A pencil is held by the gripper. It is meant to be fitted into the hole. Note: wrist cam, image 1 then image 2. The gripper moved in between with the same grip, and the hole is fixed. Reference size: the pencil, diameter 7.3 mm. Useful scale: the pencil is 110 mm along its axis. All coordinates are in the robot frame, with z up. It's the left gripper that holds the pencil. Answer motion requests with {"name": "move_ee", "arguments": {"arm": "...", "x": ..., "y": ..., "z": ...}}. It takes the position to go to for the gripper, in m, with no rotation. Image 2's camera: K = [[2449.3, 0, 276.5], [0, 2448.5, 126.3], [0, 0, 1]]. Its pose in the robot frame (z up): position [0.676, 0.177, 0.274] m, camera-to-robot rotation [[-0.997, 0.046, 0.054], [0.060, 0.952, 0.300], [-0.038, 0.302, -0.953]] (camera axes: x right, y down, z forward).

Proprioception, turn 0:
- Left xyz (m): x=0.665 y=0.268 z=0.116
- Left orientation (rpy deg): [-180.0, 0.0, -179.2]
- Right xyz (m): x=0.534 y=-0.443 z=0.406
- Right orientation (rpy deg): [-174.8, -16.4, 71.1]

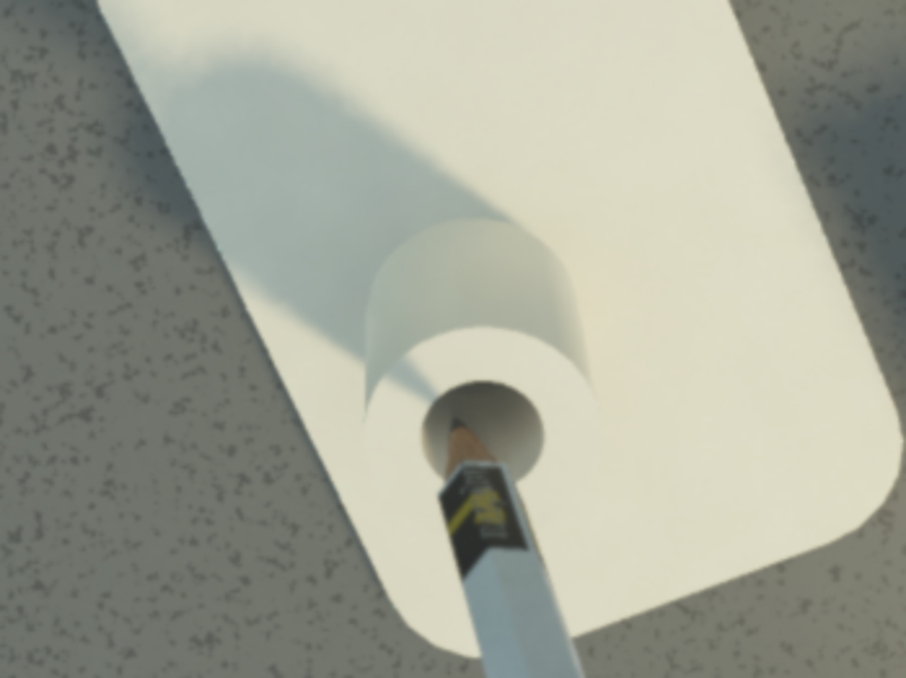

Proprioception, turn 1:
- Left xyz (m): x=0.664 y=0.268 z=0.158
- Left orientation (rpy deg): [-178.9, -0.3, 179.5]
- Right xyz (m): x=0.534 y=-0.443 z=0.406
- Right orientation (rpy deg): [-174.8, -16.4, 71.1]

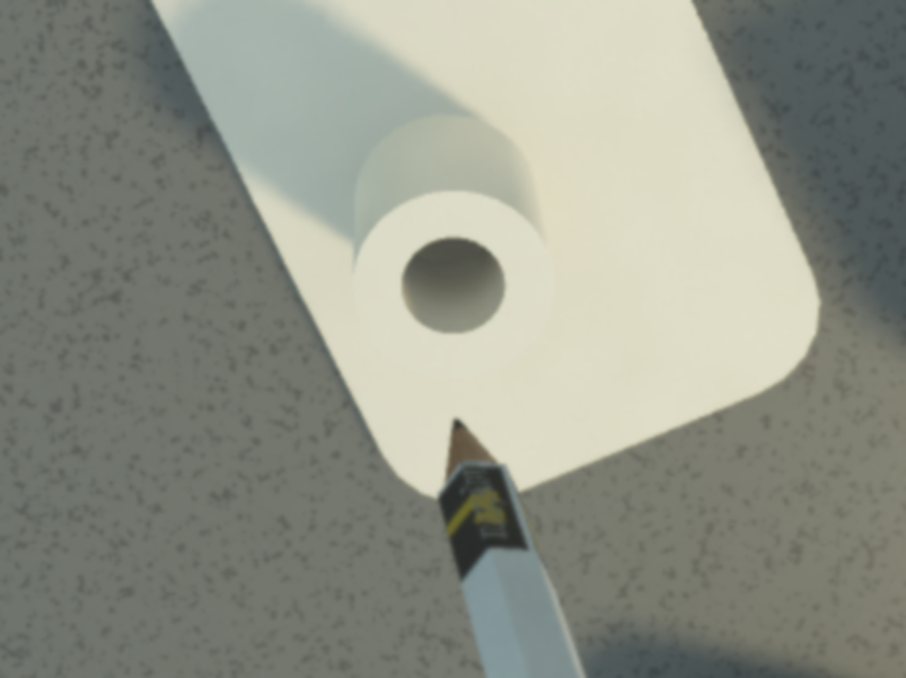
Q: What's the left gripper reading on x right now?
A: 0.664

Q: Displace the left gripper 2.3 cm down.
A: {"name": "move_ee", "arguments": {"arm": "left", "x": 0.664, "y": 0.268, "z": 0.135}}
